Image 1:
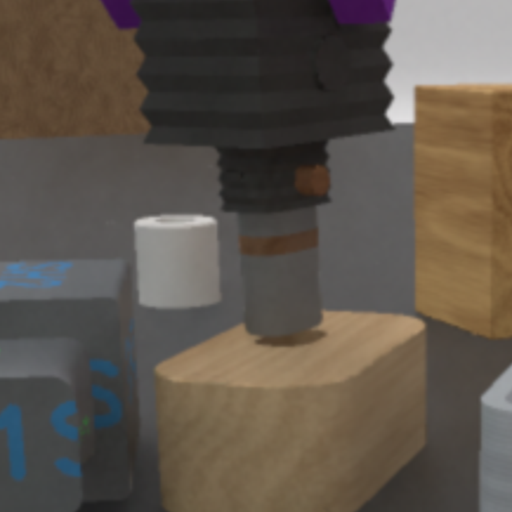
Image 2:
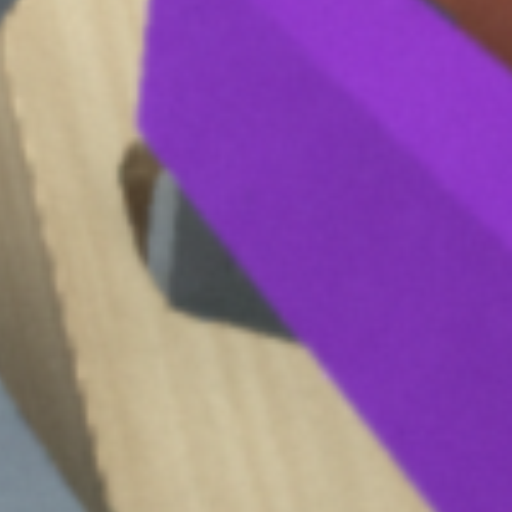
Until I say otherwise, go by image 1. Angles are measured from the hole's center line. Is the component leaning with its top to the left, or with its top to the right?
Top to the left
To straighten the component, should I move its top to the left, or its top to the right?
Top to the right
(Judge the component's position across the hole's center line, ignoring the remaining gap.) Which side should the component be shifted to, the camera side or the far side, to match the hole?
The far side, 3.0 mm.
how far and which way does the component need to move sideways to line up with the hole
1.2 mm right
